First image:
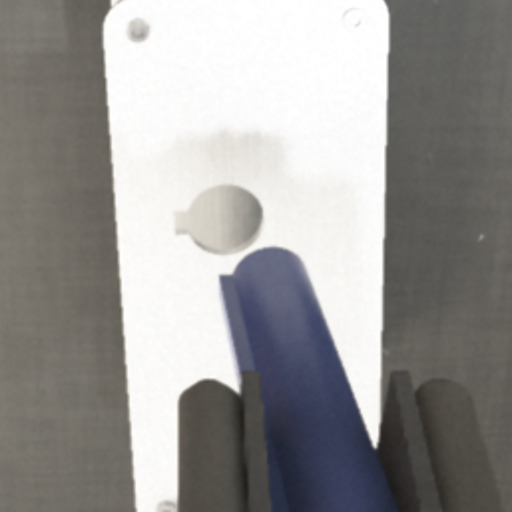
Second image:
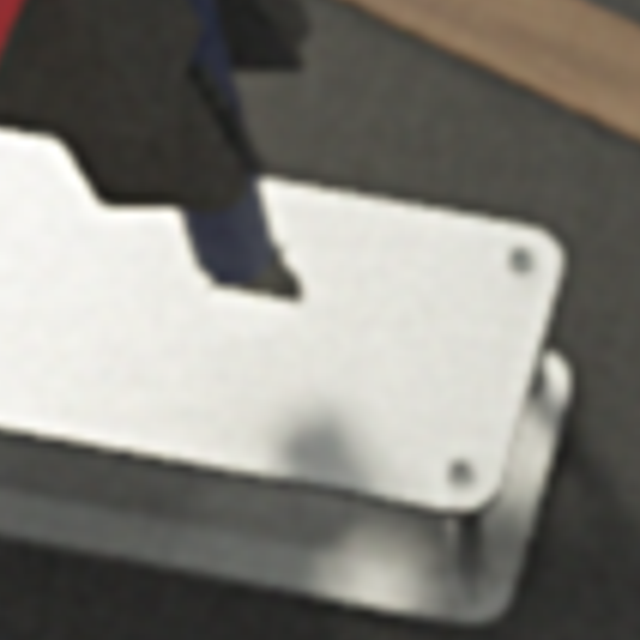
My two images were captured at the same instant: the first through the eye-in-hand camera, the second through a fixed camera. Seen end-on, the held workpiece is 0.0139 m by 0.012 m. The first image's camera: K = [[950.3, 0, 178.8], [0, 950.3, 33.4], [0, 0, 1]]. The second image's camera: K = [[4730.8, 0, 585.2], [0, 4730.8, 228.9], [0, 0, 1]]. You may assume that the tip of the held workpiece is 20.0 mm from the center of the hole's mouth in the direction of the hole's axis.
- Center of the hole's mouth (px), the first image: (225,220)
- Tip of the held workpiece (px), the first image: (269,280)
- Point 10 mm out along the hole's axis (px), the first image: (230,249)
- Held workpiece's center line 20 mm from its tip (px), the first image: (295,366)
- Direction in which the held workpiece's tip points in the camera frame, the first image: [-0.08, -0.32, 0.94]
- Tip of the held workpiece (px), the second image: (232,247)
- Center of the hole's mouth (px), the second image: (255,294)
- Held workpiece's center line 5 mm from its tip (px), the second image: (227,228)
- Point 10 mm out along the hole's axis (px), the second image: (249,256)
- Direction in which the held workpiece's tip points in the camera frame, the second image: [0.08, 0.51, 0.85]
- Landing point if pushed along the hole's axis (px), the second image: (246,325)
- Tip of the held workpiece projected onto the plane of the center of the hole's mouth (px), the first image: (254,218)
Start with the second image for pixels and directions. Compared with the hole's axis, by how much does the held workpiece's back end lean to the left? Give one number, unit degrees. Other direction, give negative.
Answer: 3
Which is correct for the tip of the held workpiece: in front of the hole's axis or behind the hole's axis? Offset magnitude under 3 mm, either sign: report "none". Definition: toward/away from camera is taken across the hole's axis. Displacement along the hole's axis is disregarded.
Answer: In front
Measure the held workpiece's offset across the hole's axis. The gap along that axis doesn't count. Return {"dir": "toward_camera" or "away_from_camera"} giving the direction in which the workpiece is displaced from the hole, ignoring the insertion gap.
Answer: {"dir": "toward_camera"}
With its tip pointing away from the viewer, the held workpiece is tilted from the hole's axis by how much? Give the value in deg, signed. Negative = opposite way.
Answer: 1
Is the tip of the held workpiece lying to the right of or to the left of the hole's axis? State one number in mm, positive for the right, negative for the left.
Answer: -2.0
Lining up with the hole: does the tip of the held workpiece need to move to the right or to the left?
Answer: Right
